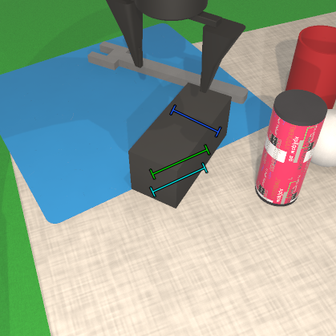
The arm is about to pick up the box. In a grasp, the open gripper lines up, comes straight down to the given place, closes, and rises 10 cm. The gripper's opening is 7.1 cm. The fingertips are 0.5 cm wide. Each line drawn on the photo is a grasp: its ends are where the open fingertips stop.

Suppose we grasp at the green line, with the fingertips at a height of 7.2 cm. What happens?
The fingers miss it, and close on air.
